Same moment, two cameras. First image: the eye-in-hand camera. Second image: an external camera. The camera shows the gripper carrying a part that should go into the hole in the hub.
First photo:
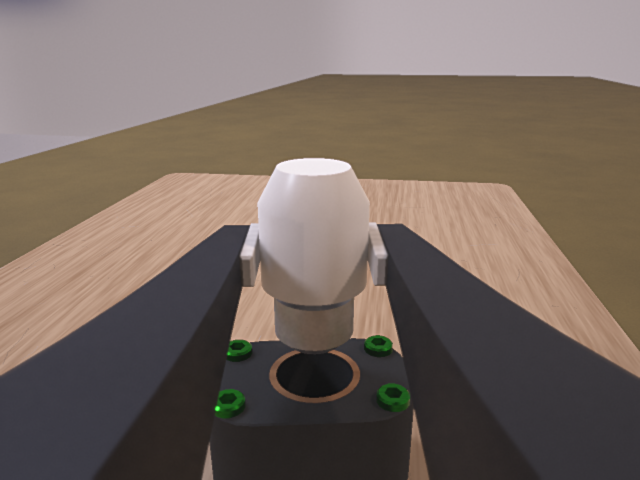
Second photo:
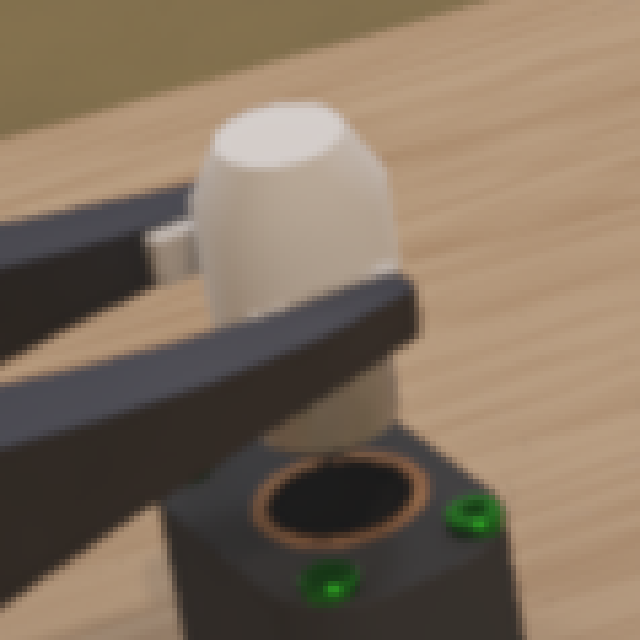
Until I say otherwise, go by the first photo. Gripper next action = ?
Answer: It's lined up and straight, so guide it straight in.
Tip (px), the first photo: x=314, y=338
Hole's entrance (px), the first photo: x=314, y=372
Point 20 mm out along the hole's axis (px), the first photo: x=314, y=292
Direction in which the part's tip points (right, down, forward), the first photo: [0.00, 0.93, 0.36]
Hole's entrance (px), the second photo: x=340, y=498
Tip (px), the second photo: x=329, y=431
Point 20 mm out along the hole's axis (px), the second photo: x=314, y=345
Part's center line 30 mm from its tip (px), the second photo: x=289, y=197
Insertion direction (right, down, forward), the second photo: [0.11, 0.87, 0.48]
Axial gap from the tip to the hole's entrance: 9 mm
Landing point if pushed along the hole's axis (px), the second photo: x=340, y=497
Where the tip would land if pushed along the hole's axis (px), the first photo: x=314, y=372

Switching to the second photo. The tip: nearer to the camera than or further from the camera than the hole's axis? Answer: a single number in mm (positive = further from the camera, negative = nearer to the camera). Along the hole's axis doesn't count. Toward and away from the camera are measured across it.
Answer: 0
